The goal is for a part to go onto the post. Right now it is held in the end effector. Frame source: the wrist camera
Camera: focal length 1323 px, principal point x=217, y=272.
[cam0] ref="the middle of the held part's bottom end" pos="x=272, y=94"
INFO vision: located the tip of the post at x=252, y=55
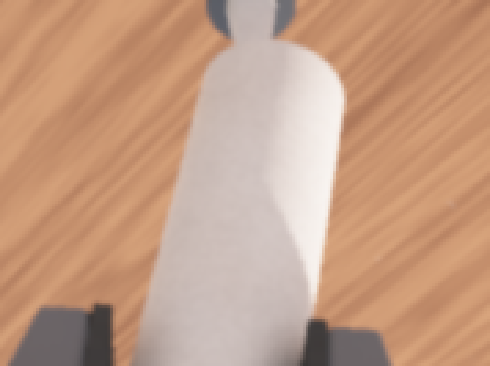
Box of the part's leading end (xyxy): [202, 37, 343, 147]
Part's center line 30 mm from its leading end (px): x=230, y=306
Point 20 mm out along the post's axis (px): x=255, y=182
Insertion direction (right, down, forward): [0.00, -0.73, 0.68]
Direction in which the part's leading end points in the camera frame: [0.16, -0.74, 0.66]
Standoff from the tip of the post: 4 mm
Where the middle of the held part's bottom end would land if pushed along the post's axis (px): x=271, y=73
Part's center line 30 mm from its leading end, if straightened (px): x=280, y=303
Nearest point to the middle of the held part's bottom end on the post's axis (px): x=252, y=75

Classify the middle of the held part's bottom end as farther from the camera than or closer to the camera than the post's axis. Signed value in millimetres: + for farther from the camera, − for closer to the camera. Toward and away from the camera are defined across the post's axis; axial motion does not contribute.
3

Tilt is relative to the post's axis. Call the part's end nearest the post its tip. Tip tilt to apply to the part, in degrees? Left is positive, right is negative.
+9°

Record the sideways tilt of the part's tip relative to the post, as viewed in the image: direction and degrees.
Right, 9°
